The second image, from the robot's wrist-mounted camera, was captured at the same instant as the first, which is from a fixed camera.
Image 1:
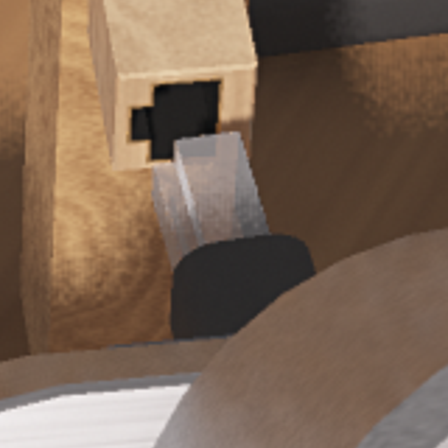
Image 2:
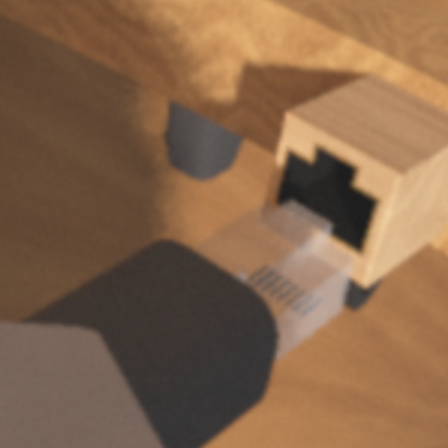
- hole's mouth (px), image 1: x=184, y=120
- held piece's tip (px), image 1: x=204, y=170
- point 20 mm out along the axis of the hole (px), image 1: x=213, y=269
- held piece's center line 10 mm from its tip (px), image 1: x=226, y=246
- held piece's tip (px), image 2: x=302, y=255
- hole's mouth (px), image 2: x=325, y=201
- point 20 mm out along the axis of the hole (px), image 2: x=214, y=265
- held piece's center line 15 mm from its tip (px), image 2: x=209, y=321
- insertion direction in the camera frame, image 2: [0.73, -0.41, 0.55]
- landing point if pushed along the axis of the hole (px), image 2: x=356, y=221
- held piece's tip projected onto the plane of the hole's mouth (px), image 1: x=189, y=92
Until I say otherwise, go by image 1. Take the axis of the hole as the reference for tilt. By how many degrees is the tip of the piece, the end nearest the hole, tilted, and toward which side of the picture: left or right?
4° to the left
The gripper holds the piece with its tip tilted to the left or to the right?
The tip is tilted to the left.
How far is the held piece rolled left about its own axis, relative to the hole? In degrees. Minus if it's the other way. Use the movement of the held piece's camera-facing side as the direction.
0
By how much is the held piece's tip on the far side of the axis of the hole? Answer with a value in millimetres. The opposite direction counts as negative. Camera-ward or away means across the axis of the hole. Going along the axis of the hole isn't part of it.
-4
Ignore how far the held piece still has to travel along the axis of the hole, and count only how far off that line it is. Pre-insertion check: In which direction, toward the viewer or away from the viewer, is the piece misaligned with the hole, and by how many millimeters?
Toward the viewer, 4 mm
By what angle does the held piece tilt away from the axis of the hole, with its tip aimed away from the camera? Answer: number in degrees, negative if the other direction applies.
-1
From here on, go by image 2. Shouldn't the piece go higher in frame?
Yes
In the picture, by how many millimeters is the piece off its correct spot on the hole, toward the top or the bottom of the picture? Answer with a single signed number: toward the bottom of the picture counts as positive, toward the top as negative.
+4 mm
